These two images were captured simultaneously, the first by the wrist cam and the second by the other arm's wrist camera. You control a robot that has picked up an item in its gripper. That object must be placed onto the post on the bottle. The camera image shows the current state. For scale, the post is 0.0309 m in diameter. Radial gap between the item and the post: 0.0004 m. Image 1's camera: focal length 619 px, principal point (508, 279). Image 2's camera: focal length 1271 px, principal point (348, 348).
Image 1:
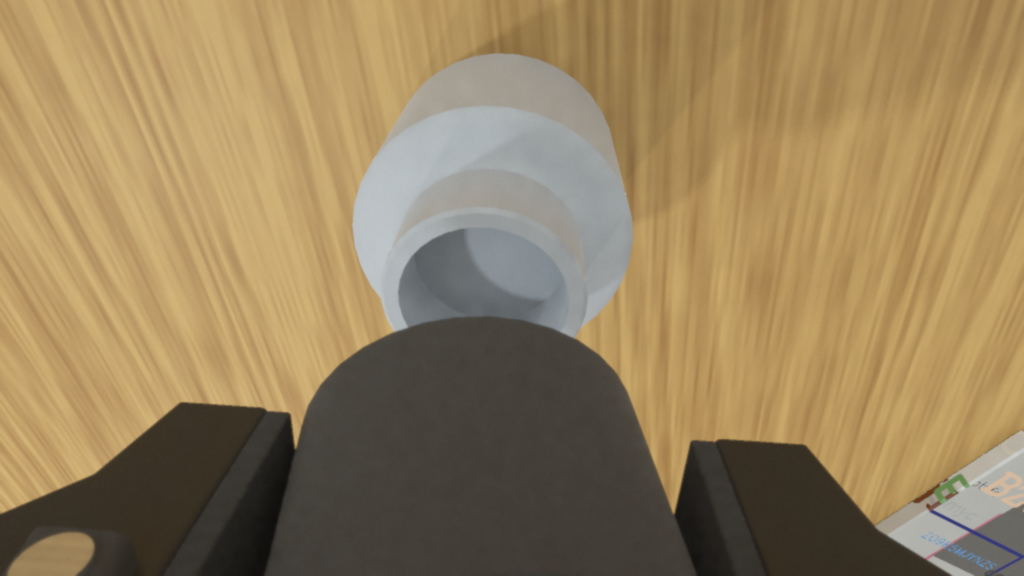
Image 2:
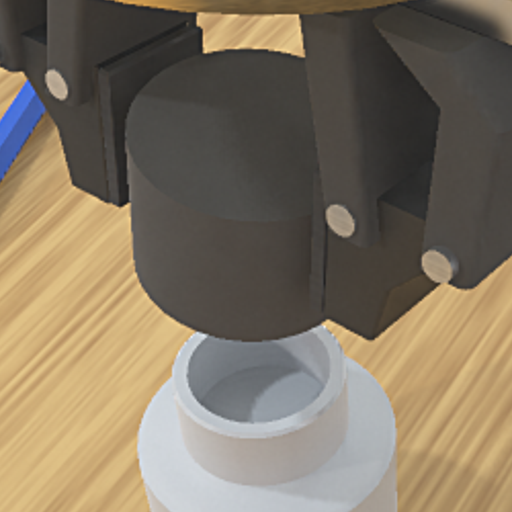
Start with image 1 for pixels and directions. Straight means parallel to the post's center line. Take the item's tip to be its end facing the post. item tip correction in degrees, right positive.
8.4
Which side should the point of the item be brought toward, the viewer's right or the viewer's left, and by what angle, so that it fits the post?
The viewer's right, 8.4°
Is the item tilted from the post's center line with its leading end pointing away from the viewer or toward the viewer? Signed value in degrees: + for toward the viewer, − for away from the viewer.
-1.1
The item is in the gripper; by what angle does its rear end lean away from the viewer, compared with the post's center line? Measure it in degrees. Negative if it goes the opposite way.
-1.1
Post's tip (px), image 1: (483, 302)
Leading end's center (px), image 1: (471, 447)
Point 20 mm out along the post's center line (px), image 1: (469, 398)
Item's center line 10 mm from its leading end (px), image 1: (476, 526)
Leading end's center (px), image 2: (249, 253)
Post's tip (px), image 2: (258, 368)
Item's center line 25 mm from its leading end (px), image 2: (254, 135)
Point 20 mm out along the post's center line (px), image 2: (248, 285)
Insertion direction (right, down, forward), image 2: [0.03, 0.69, 0.73]
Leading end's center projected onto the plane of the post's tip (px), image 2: (263, 370)
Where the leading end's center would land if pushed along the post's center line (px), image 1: (490, 303)
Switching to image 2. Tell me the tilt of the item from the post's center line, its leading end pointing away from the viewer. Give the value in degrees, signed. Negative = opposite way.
+5.8
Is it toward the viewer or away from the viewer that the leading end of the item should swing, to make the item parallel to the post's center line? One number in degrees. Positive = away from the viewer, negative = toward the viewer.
-5.8
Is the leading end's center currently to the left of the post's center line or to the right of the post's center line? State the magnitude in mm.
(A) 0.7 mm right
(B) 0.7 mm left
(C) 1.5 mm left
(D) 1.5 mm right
A
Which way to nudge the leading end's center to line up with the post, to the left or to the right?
Left
